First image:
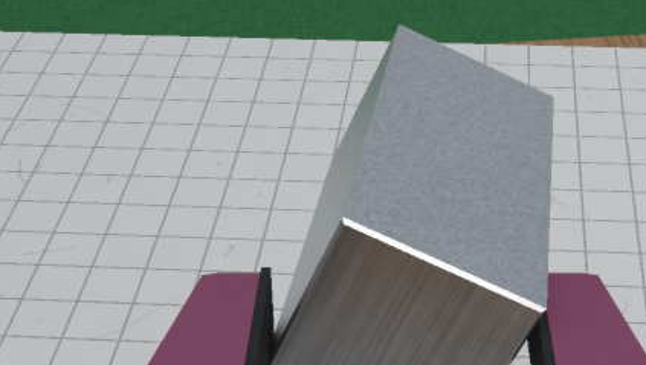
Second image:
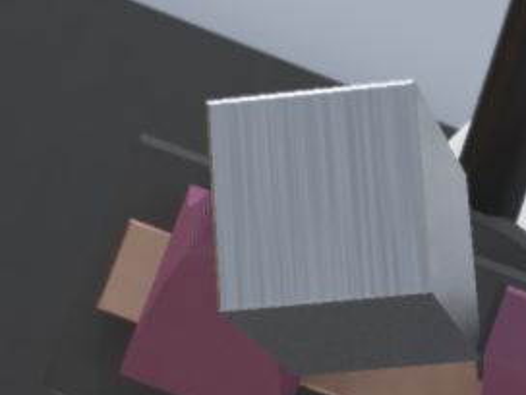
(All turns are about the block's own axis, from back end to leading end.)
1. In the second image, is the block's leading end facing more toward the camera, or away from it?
toward
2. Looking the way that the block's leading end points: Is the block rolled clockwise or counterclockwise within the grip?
clockwise
